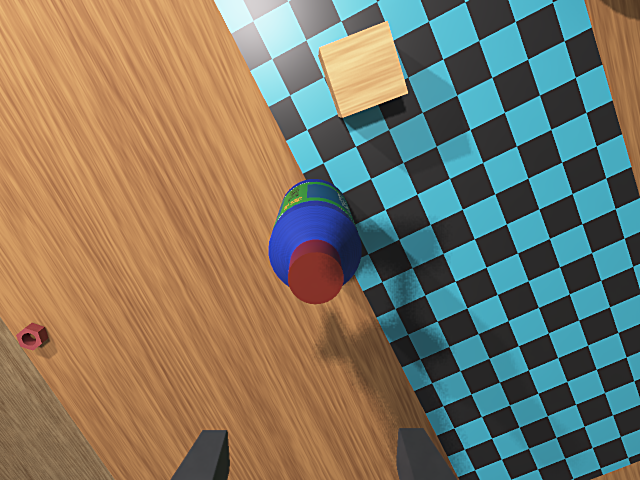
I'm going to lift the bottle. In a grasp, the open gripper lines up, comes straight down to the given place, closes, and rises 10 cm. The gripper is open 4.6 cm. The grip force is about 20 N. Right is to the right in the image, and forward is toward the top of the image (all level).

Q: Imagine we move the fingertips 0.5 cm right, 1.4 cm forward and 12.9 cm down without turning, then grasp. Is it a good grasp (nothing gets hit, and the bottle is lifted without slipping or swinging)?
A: Yes

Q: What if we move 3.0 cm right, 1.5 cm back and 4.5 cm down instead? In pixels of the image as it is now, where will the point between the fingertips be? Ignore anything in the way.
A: (390, 388)

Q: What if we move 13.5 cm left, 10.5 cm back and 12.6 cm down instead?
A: (94, 435)

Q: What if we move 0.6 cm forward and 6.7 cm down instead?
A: (312, 314)

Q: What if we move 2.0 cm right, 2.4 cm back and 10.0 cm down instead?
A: (352, 339)
